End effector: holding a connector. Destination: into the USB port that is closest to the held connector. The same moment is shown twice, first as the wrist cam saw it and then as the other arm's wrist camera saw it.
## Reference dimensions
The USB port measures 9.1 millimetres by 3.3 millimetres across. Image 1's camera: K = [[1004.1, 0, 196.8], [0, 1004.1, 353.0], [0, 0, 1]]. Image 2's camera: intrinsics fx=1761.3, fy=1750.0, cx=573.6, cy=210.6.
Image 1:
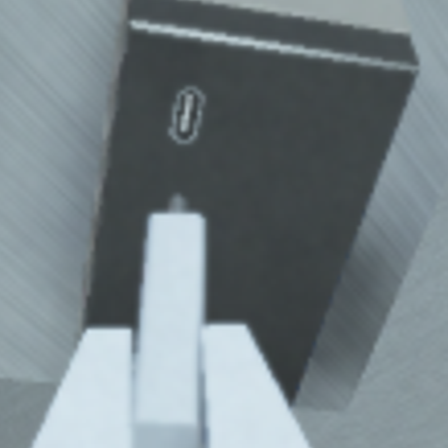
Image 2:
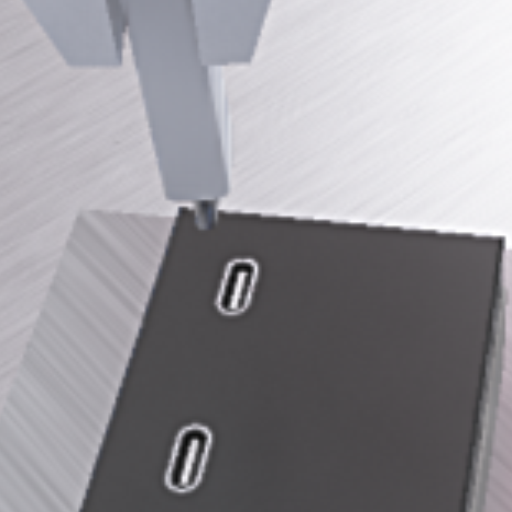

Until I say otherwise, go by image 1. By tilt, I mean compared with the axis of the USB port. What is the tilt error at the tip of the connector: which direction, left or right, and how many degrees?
Right, 3°

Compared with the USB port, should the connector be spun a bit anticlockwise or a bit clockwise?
clockwise

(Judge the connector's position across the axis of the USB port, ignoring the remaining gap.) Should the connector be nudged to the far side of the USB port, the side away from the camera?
No

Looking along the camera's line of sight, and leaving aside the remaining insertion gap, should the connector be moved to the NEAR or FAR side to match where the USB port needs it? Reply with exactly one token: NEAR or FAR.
NEAR

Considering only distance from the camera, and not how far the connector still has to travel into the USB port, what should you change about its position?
Move it closer to the camera

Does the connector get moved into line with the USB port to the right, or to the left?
right

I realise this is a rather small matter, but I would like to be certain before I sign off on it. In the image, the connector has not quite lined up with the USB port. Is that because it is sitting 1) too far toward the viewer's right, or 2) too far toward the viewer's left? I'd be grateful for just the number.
2
